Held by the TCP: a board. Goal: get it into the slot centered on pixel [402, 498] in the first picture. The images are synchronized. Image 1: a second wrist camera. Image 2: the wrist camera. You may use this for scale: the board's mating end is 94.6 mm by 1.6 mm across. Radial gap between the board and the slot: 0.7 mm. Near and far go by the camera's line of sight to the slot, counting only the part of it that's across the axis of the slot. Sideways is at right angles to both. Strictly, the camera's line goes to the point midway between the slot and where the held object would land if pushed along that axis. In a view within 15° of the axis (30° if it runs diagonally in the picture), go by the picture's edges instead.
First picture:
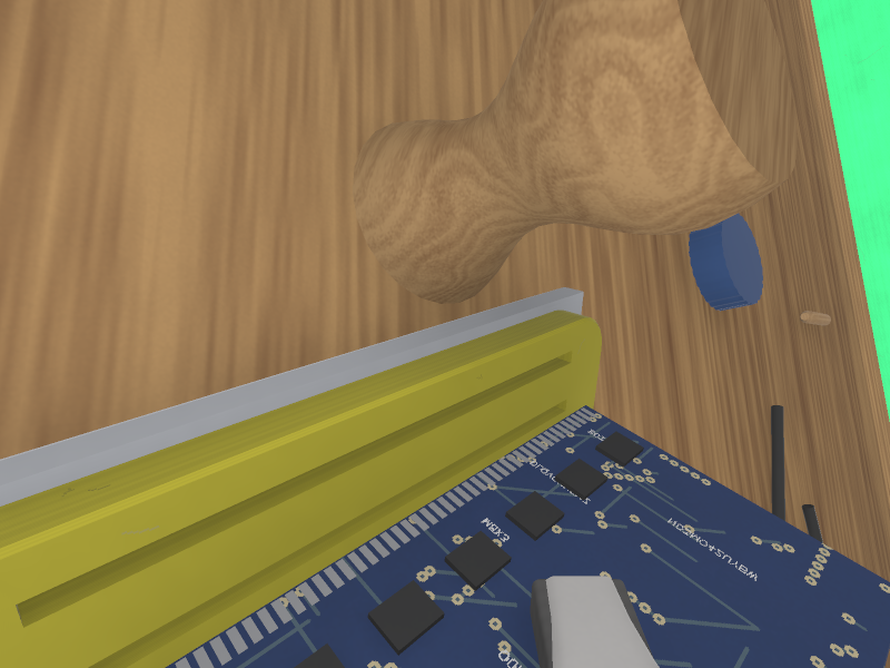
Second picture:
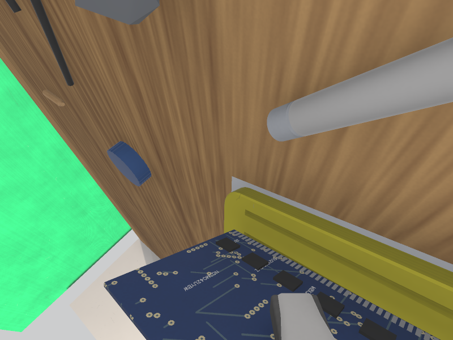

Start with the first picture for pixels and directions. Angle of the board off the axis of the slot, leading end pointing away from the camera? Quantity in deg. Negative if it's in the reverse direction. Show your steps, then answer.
Leading end at [431, 503]
10 mm back along its center line: [473, 542]
If it were straight, that would be at [474, 534]
The difference has a component of 4.0 px away from the camera
At about 3.21 px/mm, that's 4.0 / 3.21 = 1.2 mm
Its tail end leans asin(1.2 / 10) = 7° that way, so its leading end points towards the camera
=> -7
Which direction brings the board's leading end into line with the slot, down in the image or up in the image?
Down
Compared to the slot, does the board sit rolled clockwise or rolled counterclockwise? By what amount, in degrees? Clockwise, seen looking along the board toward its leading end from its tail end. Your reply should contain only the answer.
1° counterclockwise
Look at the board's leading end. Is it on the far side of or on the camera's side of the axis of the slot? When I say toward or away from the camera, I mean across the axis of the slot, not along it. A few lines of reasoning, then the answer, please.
The first picture: leading end at [431, 503], slot at [402, 498]
The second picture: leading end at [334, 285], slot at [349, 293]
Let g be the gap along the axis, d the offset away from the first picture's camera, and s the offset downward in the first picture
s ≈ -2.0 mm
In the first picture it looks 4.5 mm out along the axis: 0.79 g + 0.61 d + 0.01 s = 4.5
In the second picture it looks 0.6 mm out along the axis: 0.69 g - 0.44 d - 0.58 s = 0.6
Solving: g = 2.1 mm, d = 4.6 mm
=> Far side
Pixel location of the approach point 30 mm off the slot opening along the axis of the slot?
[556, 610]
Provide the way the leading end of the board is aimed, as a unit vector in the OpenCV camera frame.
[-0.68, -0.42, 0.60]
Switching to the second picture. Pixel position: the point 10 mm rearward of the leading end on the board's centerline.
[322, 298]
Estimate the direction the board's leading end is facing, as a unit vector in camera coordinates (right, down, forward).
[0.68, -0.11, 0.72]
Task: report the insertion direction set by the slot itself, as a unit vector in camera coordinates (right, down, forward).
[0.70, -0.27, 0.67]
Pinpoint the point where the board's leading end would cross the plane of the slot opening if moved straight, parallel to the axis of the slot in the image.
[337, 281]
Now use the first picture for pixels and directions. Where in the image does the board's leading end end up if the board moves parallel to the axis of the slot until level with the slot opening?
[422, 497]
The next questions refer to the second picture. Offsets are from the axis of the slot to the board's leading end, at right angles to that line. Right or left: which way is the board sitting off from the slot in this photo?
left
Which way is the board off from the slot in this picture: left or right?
left
